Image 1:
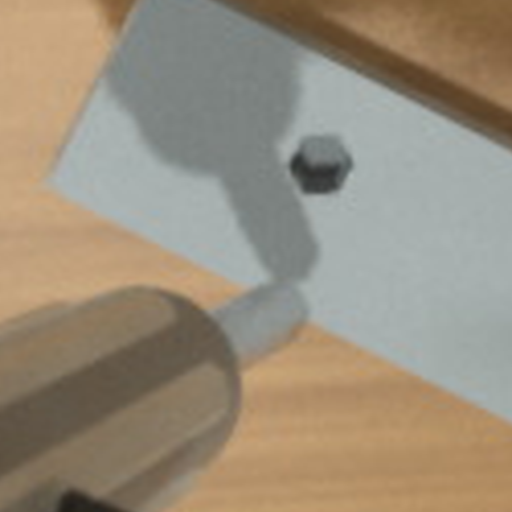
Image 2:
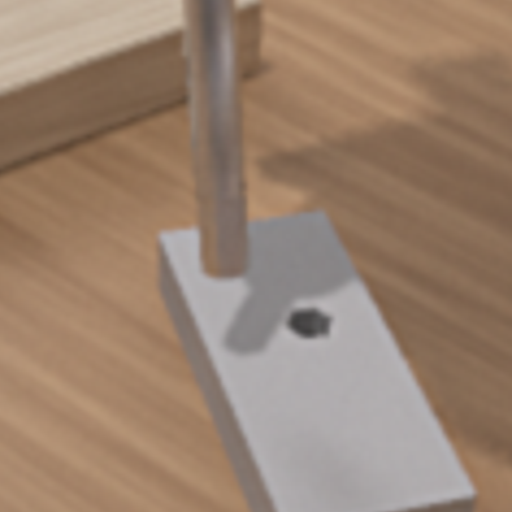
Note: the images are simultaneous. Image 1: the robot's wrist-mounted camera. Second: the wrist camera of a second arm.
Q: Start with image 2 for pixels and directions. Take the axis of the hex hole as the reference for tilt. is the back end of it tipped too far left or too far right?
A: left
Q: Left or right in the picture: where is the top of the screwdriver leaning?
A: Left
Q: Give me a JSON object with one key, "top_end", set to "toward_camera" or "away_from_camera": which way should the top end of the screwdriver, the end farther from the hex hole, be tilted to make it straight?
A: {"top_end": "toward_camera"}
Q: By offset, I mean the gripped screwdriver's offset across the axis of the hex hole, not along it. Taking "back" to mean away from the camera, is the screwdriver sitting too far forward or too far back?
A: too far forward
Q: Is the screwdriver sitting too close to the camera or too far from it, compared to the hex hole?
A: Too close
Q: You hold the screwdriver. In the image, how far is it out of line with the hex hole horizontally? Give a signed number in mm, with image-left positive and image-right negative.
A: +10.2 mm
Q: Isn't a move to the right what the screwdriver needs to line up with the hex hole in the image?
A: Yes
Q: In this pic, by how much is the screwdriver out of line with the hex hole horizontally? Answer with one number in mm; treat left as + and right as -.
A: +10.2 mm
